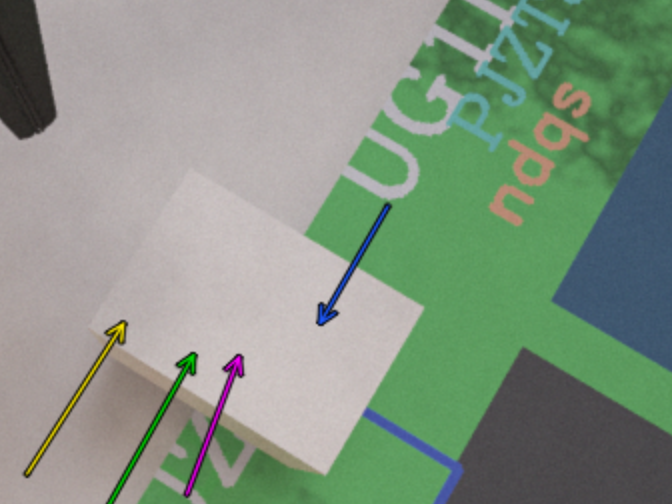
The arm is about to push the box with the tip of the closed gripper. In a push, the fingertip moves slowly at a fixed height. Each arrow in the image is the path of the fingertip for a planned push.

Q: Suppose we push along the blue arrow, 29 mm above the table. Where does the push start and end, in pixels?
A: From (387, 205) to (320, 322)

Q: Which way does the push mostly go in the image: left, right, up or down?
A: down

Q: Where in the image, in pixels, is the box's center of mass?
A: (245, 334)

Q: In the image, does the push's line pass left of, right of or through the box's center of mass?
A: Right of it

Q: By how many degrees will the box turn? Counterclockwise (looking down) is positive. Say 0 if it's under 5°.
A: -15
